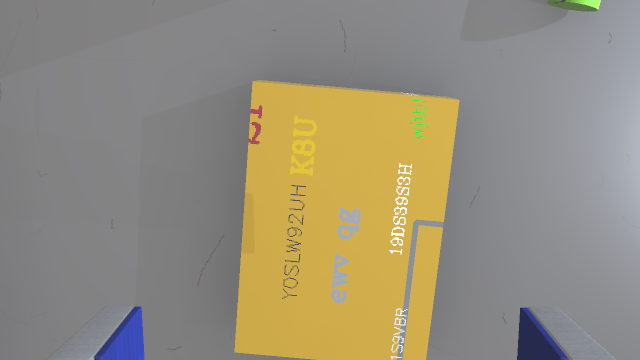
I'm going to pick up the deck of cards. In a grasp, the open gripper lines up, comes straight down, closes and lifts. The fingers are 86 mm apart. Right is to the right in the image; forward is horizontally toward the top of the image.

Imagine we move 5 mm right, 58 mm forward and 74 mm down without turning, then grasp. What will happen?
It's held firmly, and lifts cleanly.

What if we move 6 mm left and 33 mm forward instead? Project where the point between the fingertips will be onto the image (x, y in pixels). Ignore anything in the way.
[305, 207]

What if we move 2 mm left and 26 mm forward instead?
[321, 238]

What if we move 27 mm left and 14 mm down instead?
[224, 319]

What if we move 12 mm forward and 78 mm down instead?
[329, 213]

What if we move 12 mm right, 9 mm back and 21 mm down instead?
[374, 344]
